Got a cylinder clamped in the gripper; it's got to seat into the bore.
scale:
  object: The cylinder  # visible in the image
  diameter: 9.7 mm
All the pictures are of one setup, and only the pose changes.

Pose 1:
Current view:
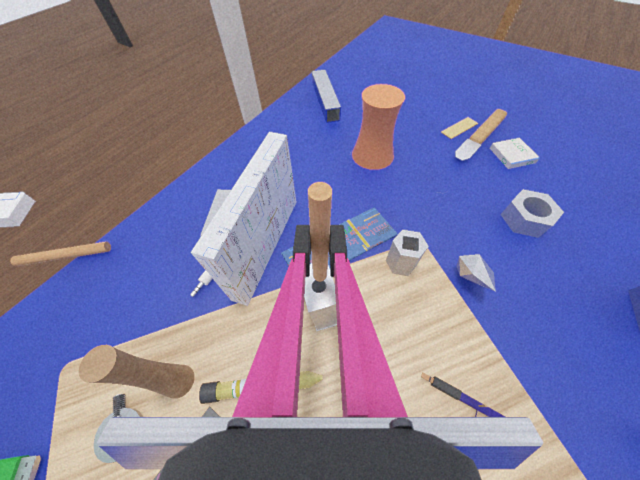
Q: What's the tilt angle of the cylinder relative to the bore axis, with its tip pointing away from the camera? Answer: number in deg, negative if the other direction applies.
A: 2
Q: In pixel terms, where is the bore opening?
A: (318,285)

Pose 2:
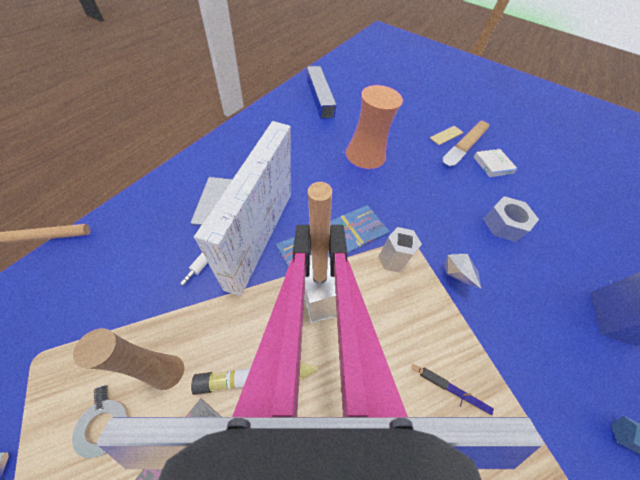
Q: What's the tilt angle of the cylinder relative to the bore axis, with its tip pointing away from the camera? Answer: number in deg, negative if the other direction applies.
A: 0
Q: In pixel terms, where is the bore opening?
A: (319,277)

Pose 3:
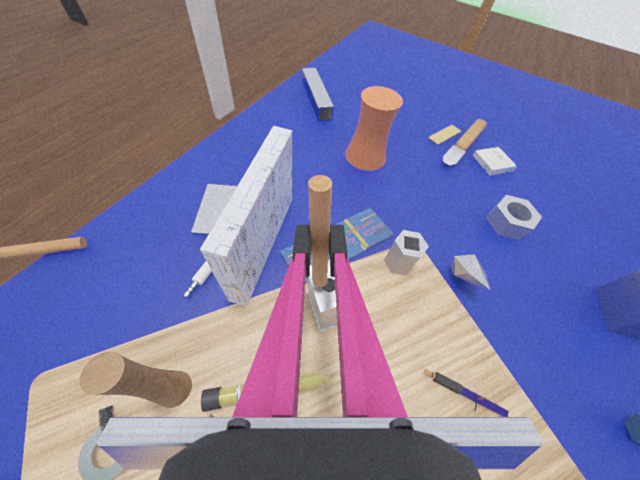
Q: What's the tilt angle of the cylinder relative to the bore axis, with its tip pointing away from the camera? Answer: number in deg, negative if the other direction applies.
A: -6
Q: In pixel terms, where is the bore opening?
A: (329,285)

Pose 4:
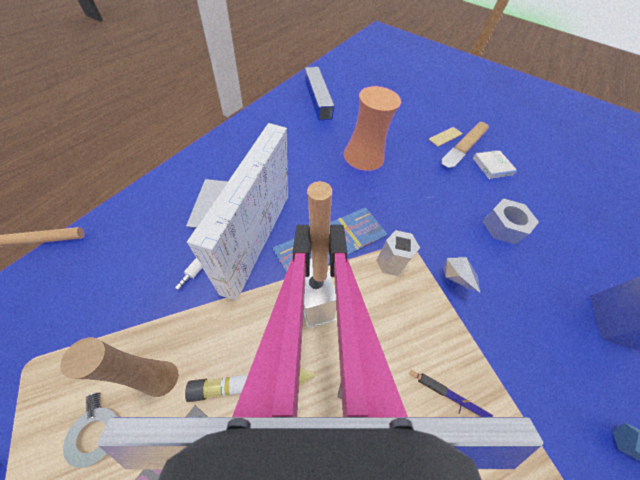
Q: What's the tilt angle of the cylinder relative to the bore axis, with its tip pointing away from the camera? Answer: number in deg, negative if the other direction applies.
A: 0
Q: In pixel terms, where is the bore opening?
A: (316,282)

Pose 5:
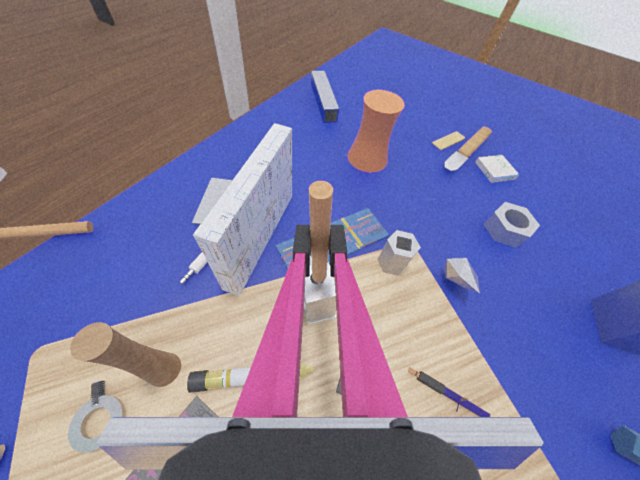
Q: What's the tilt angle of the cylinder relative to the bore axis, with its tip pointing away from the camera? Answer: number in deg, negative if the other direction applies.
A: 0
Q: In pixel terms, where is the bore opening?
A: (317,277)

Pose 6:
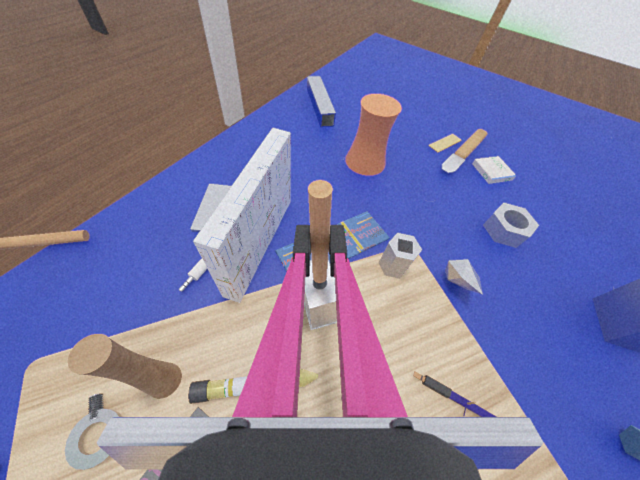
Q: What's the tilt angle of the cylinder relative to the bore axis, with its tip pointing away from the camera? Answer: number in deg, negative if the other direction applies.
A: 0
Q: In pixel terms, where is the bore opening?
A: (319,282)

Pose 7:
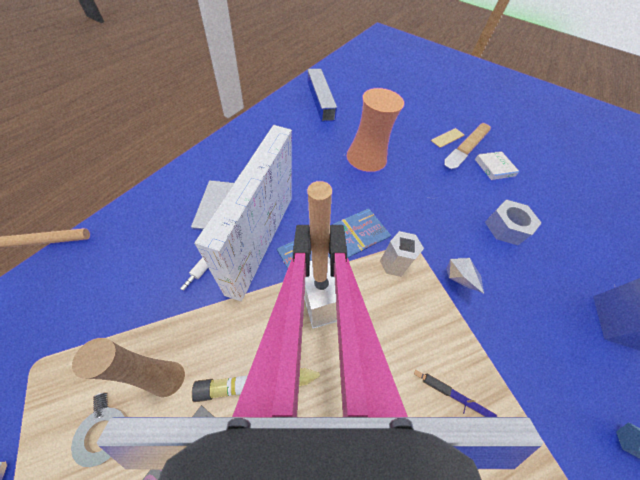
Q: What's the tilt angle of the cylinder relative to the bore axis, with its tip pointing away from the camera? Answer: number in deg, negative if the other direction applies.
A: 0
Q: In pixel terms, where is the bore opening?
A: (321,282)

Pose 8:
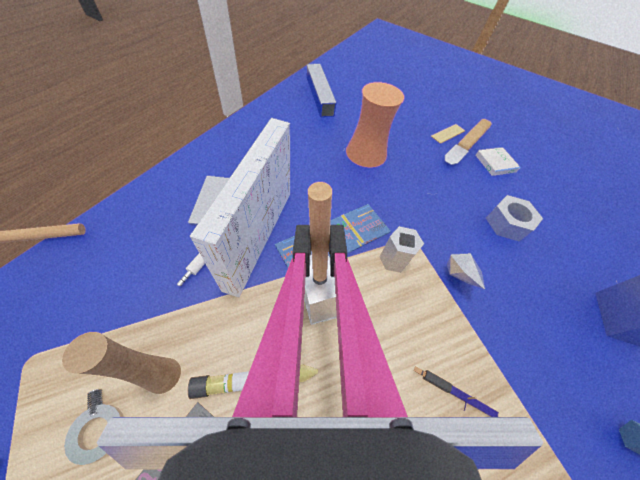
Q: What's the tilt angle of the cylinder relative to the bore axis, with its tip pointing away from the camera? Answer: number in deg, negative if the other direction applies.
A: 0
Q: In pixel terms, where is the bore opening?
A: (320,277)
